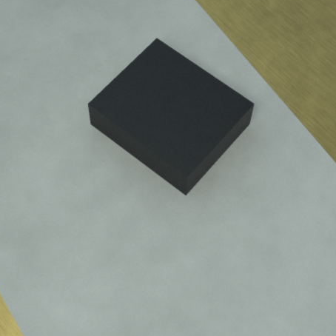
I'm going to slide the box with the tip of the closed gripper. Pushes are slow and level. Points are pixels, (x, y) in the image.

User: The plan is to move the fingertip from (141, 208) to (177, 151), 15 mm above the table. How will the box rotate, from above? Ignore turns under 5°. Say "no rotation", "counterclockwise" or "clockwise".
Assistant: counterclockwise
